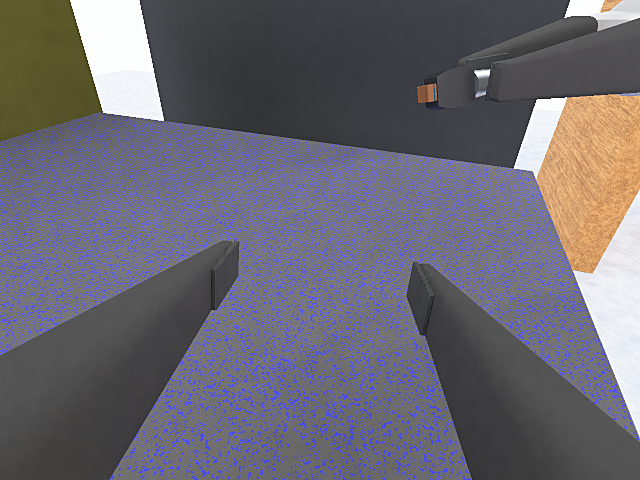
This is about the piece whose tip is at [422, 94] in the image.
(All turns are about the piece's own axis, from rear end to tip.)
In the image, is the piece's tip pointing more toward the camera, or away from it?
Toward
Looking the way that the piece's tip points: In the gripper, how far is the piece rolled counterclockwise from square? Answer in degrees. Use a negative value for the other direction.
-15
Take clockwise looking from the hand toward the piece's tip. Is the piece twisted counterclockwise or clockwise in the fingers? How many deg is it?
Clockwise, 15 degrees
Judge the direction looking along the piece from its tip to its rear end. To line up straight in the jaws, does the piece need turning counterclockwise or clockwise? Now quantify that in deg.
Clockwise, 15 degrees
